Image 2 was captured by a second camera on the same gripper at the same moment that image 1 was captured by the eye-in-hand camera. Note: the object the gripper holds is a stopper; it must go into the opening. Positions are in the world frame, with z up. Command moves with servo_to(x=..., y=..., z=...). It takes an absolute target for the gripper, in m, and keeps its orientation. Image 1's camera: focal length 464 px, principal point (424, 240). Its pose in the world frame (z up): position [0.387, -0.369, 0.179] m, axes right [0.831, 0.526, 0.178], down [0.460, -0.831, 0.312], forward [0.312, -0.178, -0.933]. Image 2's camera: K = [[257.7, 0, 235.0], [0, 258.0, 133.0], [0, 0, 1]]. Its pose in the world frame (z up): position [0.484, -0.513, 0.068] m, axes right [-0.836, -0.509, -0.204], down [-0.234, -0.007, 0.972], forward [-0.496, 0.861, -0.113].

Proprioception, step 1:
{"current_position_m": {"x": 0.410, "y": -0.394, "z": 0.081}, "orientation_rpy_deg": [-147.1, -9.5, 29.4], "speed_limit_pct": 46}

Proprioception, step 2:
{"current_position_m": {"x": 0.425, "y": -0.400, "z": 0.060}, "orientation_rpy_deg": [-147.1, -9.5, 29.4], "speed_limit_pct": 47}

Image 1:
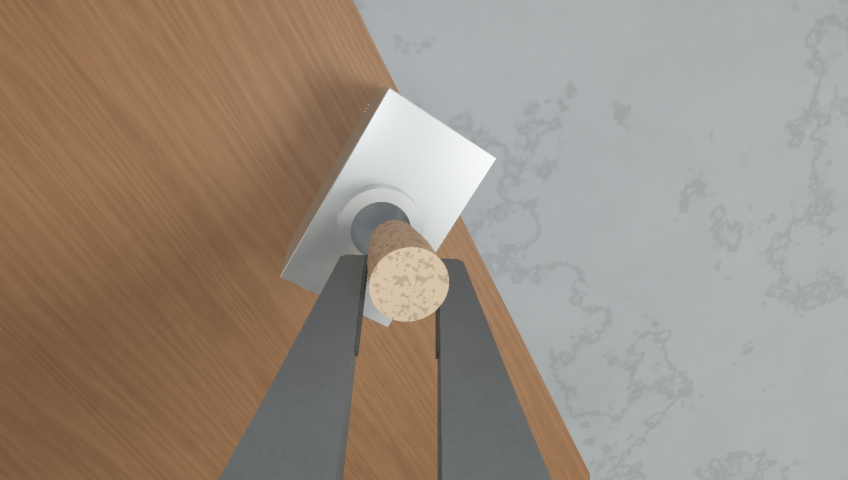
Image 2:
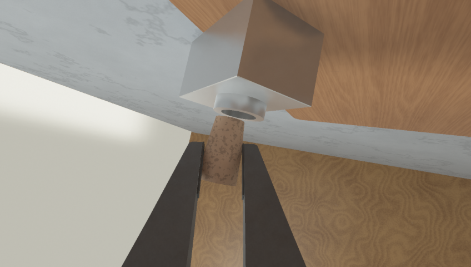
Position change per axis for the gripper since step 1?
{"x": 0.015, "y": -0.006, "z": -0.021}

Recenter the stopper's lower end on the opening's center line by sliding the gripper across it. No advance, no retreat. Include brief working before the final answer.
Now at {"x": 0.425, "y": -0.400, "z": 0.060}
Move by {"x": -0.005, "y": 0.001, "z": 0.000}
x: 0.425 - 0.005 = 0.420
y: -0.400 + 0.001 = -0.399
z: 0.060 + 0.000 = 0.060
So: servo_to(x=0.420, y=-0.399, z=0.060)
